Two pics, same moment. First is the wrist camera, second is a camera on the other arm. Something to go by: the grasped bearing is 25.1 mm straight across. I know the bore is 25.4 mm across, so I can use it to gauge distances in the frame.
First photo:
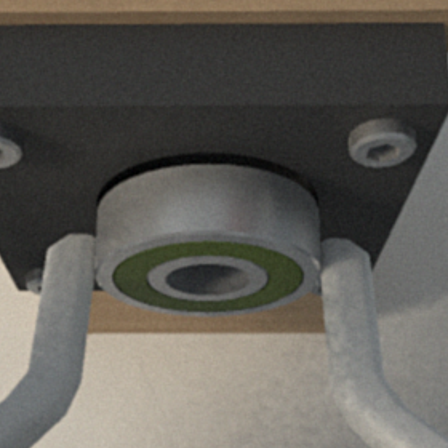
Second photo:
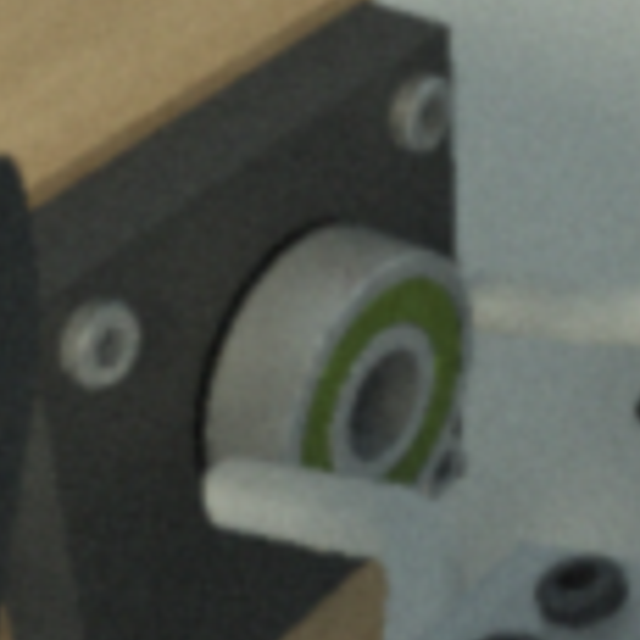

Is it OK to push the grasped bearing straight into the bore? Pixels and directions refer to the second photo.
Yes. It's lined up and straight, so push it straight in.
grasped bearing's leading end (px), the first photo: (207, 218)
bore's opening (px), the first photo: (207, 208)
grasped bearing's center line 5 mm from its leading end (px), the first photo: (207, 258)
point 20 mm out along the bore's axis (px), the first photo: (208, 377)
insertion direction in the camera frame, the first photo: [0.00, -0.94, 0.34]
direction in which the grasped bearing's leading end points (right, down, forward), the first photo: [0.00, -0.94, 0.34]
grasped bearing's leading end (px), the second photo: (309, 373)
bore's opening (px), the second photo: (296, 368)
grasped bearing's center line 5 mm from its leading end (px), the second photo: (358, 394)
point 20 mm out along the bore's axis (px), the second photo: (501, 454)
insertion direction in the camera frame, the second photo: [-0.81, -0.32, 0.49]
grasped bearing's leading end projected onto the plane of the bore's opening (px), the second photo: (297, 368)
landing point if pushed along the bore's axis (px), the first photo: (207, 208)
